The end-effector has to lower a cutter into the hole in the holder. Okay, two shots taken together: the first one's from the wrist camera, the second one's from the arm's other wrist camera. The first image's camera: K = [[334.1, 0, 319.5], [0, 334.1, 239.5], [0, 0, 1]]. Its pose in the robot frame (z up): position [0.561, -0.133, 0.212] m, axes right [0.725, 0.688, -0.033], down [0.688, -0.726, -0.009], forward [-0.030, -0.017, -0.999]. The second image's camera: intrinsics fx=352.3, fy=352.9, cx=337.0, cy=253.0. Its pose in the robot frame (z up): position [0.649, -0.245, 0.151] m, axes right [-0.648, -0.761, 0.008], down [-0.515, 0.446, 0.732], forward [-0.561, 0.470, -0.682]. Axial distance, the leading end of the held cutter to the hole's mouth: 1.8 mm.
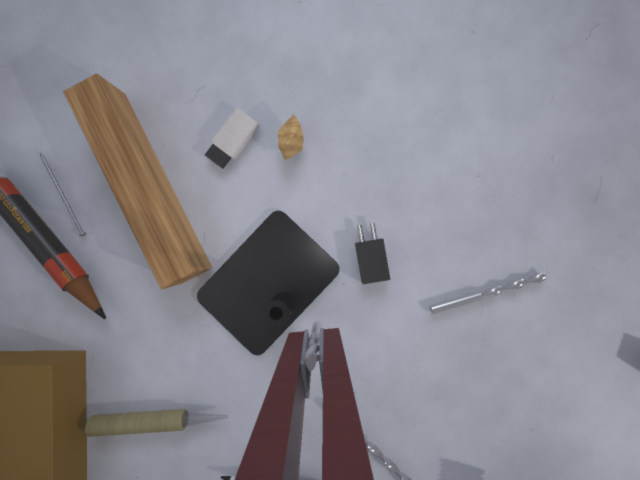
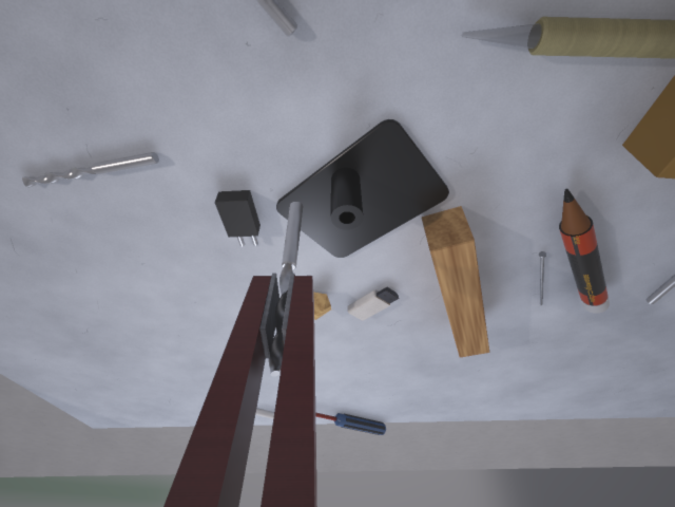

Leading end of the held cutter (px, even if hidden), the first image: [317, 326]
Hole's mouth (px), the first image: [276, 313]
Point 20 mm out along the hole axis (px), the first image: [269, 322]
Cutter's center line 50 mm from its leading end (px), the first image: [314, 347]
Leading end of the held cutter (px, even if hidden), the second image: [296, 205]
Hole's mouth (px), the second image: [347, 217]
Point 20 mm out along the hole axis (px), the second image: [348, 250]
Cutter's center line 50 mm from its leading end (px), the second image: [283, 309]
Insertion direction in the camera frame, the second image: [-0.01, -0.73, 0.68]
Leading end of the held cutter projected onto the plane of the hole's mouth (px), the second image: [296, 202]
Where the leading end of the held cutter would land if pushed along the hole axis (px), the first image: [317, 325]

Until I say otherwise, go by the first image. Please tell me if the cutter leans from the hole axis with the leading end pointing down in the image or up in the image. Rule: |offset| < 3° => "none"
Down

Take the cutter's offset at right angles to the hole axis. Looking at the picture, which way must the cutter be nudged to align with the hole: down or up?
Up

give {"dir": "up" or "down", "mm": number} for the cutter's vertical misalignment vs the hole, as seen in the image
{"dir": "down", "mm": 6.4}

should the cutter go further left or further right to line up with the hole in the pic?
further left

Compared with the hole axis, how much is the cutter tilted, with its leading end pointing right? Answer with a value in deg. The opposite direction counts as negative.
-1

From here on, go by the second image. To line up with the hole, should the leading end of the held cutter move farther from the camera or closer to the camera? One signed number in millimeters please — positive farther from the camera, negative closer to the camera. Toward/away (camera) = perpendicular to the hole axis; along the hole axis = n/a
7.6

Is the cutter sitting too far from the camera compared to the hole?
No
